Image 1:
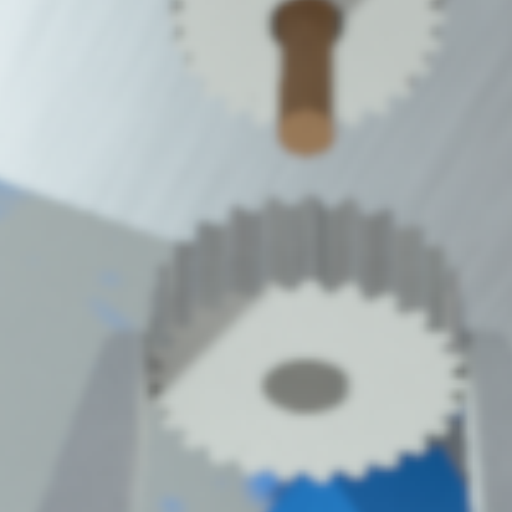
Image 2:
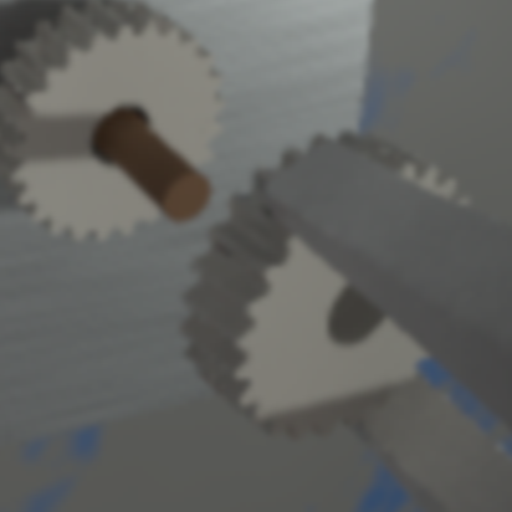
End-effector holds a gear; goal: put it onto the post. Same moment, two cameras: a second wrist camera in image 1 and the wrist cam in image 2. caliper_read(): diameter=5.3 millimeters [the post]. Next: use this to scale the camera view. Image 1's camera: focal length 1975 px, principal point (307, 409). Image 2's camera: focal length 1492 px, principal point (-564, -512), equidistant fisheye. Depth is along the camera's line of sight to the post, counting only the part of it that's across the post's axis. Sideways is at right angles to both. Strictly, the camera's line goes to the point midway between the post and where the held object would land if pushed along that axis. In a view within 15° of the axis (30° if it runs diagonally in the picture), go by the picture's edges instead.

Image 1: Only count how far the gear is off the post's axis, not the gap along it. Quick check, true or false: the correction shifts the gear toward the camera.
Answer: True
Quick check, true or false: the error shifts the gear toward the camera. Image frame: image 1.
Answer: False
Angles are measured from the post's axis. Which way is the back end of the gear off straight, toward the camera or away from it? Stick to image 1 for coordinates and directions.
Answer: Away from the camera, by 5°.
